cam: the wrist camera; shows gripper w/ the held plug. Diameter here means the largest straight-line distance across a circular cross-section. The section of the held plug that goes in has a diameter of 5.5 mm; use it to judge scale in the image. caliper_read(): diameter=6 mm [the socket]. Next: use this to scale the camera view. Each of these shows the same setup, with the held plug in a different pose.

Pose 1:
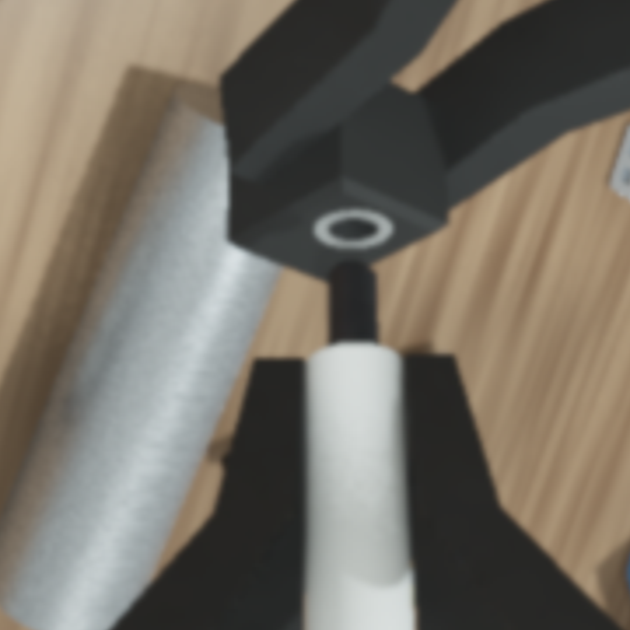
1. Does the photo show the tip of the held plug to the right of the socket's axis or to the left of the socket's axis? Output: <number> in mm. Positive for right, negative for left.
-0.2

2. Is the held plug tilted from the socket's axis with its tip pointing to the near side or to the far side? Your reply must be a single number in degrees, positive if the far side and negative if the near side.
0

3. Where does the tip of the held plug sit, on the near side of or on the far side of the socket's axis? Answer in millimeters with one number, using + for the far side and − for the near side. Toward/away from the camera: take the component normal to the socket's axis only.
-5.5

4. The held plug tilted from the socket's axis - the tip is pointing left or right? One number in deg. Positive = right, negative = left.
0

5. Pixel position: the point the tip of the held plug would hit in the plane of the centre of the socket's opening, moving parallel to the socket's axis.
(350, 206)

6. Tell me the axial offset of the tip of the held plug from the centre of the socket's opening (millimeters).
7.7 mm

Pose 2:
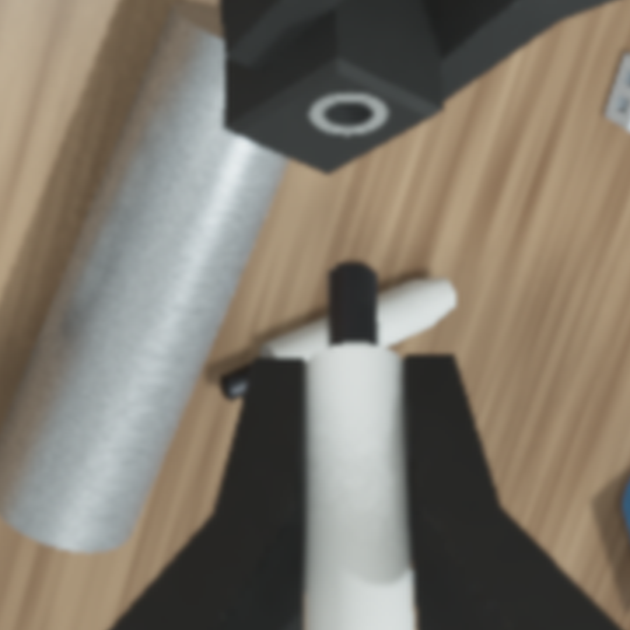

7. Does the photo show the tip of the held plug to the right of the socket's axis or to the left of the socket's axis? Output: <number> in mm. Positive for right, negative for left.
0.0

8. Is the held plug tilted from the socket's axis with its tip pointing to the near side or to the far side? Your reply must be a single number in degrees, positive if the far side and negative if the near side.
0

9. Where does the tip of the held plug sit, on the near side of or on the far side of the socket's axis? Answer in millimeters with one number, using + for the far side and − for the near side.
0.0

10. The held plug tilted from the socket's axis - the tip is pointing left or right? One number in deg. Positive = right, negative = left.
0

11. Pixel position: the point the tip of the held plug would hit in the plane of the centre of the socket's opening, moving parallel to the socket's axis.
(348, 114)

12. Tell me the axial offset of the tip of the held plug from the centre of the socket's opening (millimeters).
19.6 mm
